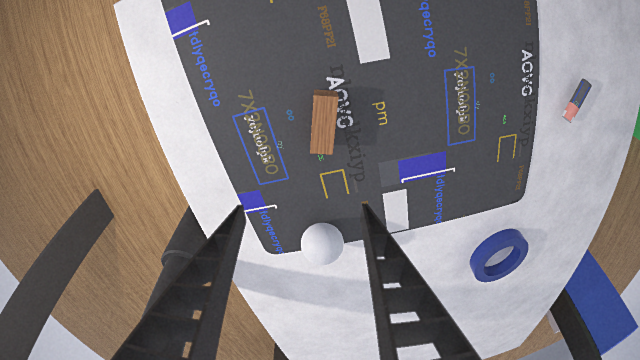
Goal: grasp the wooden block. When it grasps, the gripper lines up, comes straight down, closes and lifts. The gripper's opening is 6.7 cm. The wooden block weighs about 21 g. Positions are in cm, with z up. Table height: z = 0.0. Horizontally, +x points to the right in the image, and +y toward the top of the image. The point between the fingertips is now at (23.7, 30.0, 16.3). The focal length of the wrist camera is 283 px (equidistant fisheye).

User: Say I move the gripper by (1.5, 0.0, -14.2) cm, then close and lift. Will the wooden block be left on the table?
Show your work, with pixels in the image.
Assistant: Open fingertips: (290, 123) and (357, 123)
Their height above the table: 2.0 cm
Way in: clear.
The fingers overlap it by 0.3 cm from their tips.
Width at the pads: 2.4 cm
Once gripped, the pads press on it head-on.
Weight: about 21 g
Center of mass: (323, 122), 0.2 cm horizontally from the middle of where it's gripped
The pads can hold that.
Answer: No

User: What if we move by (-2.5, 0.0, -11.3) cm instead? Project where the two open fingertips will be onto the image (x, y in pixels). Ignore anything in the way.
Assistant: (245, 135) and (317, 133)

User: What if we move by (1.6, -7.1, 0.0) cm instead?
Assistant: (282, 287) and (373, 285)

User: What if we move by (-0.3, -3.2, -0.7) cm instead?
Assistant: (250, 242) and (350, 242)

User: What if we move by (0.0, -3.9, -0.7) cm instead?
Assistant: (256, 250) and (354, 250)

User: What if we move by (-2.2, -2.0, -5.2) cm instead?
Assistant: (235, 190) and (320, 189)

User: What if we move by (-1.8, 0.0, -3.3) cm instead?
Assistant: (229, 182) and (327, 181)

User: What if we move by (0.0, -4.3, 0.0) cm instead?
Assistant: (255, 262) and (354, 262)

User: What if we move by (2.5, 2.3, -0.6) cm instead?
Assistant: (286, 173) and (407, 172)
